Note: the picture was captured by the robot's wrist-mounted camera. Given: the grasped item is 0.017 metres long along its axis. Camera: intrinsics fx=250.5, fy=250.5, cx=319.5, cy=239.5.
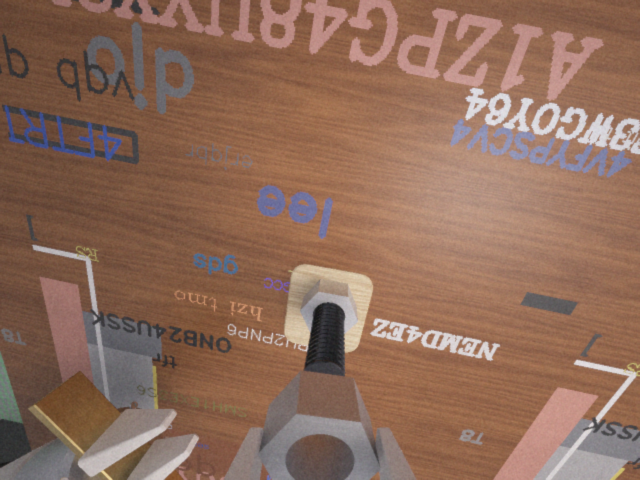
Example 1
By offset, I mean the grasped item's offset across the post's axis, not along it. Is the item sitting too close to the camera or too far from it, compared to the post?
Too close
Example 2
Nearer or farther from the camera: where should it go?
farther
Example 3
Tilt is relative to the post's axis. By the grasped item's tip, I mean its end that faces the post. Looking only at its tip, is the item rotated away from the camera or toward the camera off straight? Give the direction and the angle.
Away from the camera, 6°
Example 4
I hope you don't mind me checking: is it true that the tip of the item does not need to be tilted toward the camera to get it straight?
No
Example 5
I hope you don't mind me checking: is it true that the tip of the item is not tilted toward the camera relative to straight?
Yes
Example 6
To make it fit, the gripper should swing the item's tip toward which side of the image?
Right
